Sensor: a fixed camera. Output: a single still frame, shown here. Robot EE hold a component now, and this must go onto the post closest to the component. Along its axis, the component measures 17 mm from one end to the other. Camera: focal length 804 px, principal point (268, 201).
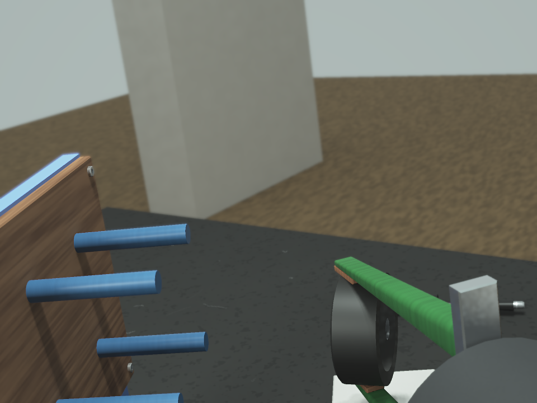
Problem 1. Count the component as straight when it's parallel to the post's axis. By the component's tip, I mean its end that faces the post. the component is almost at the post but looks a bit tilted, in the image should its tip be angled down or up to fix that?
its tip should be angled down.
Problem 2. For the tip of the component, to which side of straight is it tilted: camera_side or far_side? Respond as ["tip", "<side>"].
["tip", "far_side"]
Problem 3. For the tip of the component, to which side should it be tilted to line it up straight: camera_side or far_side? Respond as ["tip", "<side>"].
["tip", "camera_side"]
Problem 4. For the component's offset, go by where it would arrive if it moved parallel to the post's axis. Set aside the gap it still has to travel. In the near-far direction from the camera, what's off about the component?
It's too far from the camera.
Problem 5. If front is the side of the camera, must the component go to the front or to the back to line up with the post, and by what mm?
To the front, 4.1 mm.
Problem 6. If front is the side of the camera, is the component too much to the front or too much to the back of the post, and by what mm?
Too much to the back, 4.1 mm.
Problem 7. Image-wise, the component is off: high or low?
High
